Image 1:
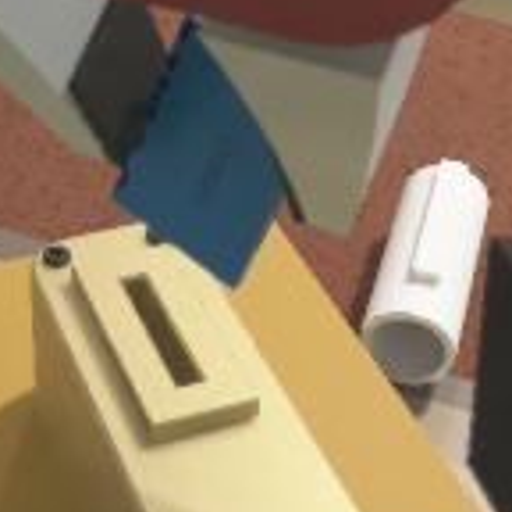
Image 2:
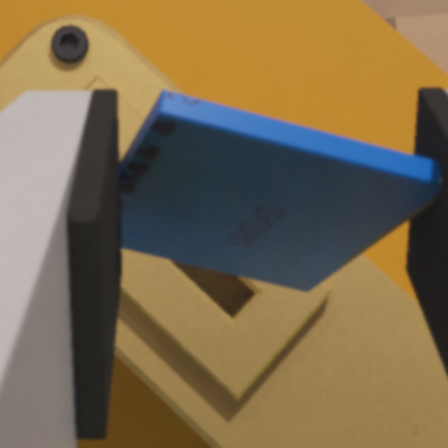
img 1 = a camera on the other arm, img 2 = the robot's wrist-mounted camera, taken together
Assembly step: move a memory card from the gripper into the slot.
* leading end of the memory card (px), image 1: (172, 241)
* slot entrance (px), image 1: (159, 327)
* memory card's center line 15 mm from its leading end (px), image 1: (210, 158)
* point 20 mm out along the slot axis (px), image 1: (162, 228)
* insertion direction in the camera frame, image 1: [0.02, 0.79, 0.61]
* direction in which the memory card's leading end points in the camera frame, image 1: [-0.32, 0.79, 0.52]
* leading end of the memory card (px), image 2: (197, 257)
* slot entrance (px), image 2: (165, 232)
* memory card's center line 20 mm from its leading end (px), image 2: (260, 191)
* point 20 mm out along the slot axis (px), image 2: (162, 218)
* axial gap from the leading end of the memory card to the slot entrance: 21.8 mm
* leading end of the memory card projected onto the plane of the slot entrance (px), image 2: (195, 266)
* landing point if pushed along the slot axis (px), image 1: (169, 350)
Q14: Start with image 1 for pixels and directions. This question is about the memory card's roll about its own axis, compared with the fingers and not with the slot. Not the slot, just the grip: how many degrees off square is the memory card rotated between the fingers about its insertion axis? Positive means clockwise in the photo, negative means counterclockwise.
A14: 9°
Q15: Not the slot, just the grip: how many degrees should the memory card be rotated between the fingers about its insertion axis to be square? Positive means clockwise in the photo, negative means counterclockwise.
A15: -9°
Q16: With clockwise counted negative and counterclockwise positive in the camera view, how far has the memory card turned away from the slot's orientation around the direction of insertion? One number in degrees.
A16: +32°
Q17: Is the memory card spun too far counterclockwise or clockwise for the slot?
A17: Counterclockwise
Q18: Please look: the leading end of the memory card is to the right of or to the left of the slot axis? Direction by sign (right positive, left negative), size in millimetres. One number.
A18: 1.6
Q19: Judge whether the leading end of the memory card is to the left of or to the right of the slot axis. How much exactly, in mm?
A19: 1.6 mm right
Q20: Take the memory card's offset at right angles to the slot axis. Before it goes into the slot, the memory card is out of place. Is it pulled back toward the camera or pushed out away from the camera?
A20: Pulled back
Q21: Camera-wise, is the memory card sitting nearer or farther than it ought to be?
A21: nearer
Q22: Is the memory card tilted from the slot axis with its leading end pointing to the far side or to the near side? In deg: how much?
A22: 6° to the near side
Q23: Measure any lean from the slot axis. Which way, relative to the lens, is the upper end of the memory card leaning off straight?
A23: Away from the lens
